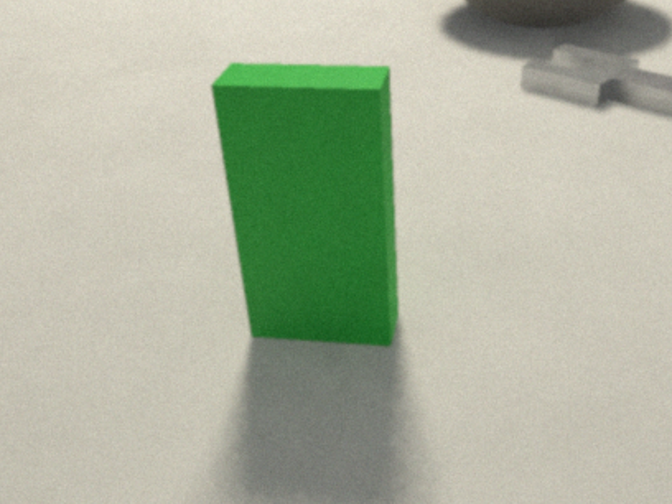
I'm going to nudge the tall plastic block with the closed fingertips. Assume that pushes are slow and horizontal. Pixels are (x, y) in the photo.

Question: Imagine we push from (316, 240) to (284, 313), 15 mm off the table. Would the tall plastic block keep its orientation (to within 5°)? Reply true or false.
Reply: false
